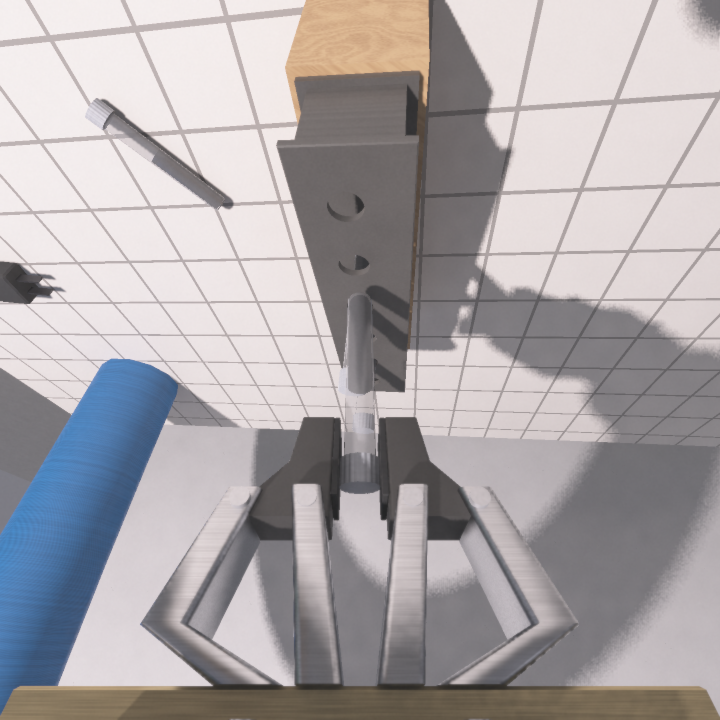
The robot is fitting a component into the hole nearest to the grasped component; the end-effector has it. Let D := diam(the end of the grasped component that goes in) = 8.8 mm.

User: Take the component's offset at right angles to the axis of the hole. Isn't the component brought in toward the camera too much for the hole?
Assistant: No
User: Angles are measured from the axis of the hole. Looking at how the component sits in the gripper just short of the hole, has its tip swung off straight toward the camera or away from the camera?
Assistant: Its tip has swung 9° away from the camera.
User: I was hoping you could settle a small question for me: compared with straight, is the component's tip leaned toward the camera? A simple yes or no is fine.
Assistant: No
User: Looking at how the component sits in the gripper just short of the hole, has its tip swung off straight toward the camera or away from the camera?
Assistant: Its tip has swung 9° away from the camera.
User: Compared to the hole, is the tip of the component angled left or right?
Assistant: Left.
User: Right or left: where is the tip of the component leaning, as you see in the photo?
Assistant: left
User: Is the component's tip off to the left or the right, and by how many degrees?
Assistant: The left, 4°
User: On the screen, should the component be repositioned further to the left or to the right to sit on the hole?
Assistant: It should be repositioned further to the left.
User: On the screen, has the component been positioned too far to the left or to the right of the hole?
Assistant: It has been positioned too far to the right.
